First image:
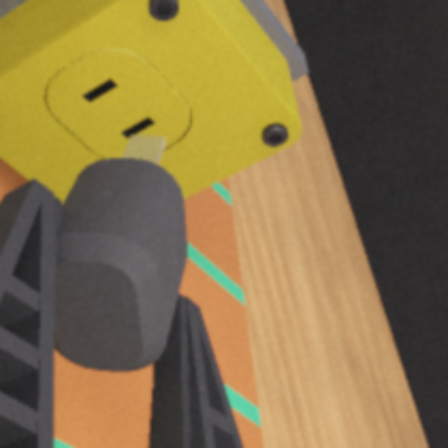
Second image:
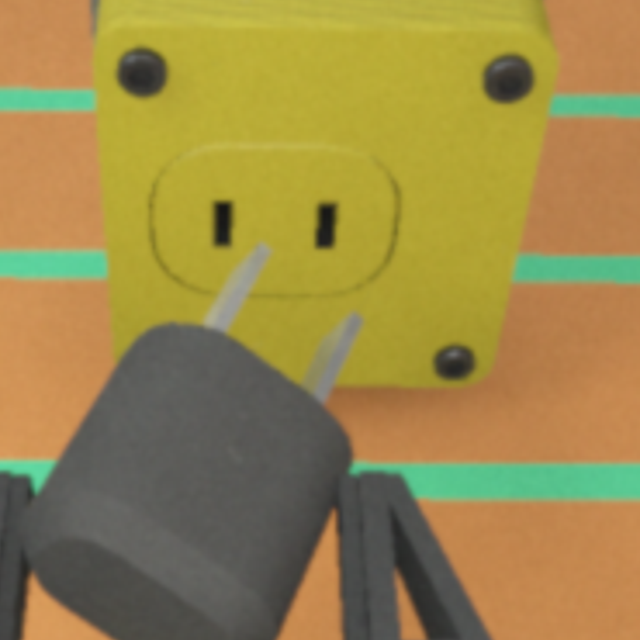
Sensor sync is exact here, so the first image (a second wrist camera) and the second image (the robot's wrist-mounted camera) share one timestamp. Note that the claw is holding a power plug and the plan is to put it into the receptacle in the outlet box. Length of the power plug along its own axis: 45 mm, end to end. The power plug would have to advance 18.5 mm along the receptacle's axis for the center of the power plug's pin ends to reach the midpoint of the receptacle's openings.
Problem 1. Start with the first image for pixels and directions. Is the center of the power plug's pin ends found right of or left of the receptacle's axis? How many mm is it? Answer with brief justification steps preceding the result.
Tip at (151, 169), receptacle at (119, 109)
Gap along the axis ≈ 18.5 mm
Pushed straight in, it lands at (148, 103)
Its miss has a component of 29.6 px right
Scale that way ≈ 4.93 px/mm
Offset = 29.6 / 4.93 = 6.0 mm
Answer: 6.0 mm right

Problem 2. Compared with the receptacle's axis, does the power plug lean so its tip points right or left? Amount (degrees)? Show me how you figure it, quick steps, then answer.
Tip at (151, 169)
30 mm back along its center line: (117, 258)
If it were straight, that would be at (157, 299)
The difference has a component of 38.6 px left
At about 6.17 px/mm, that's 38.6 / 6.17 = 6.3 mm
Its tail end leans asin(6.3 / 30) = 12° that way, so its tip points right
Answer: 12° right

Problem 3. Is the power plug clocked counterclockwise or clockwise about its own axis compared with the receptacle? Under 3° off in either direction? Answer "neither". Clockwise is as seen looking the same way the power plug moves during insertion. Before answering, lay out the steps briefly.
Across its tip, its midline runs from (135, 168) to (168, 169)
Matched to the receptacle, that would run from (138, 176) to (165, 161)
So it's rolled about 30° clockwise
Answer: clockwise

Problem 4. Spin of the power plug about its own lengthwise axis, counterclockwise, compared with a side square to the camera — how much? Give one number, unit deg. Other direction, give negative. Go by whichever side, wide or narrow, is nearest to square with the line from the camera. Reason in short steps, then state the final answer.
Across its tip, its midline runs from (135, 168) to (168, 169)
Square to the camera, that would run from (136, 163) to (167, 175)
So it's rolled about 23° counterclockwise
Answer: 23

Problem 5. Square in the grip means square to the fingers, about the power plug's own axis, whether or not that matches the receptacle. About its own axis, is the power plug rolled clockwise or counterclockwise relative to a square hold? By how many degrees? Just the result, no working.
31° clockwise

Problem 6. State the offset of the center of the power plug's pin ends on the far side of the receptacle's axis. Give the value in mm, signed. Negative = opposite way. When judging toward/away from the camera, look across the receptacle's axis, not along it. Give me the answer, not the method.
-1.5

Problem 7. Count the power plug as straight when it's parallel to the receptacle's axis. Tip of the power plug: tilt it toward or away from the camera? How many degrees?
Toward, 17°
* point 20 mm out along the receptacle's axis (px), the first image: (120, 181)
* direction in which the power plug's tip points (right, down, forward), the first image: [0.19, -0.52, 0.83]
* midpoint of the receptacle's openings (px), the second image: (274, 225)
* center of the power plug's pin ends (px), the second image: (298, 293)
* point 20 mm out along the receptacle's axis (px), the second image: (276, 340)
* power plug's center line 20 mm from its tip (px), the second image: (233, 418)
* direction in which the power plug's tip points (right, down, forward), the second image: [0.36, -0.69, 0.62]
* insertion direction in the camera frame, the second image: [0.00, -0.75, 0.66]
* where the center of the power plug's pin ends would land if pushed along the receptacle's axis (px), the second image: (295, 188)
